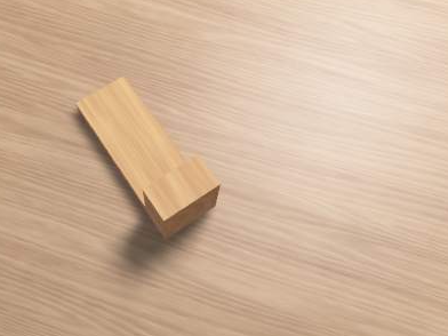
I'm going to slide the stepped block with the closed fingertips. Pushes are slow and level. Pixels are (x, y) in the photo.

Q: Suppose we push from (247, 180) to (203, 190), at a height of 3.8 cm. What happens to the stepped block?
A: It slides, and turns clockwise by about 10° (seen from above).
